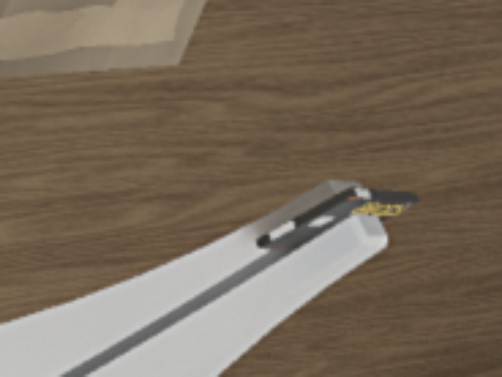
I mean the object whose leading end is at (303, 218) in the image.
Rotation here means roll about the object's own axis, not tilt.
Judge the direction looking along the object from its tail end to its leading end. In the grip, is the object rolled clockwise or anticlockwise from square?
Anticlockwise
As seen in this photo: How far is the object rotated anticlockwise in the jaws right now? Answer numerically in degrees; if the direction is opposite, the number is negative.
-3
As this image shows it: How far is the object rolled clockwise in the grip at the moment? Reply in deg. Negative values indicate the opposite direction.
3
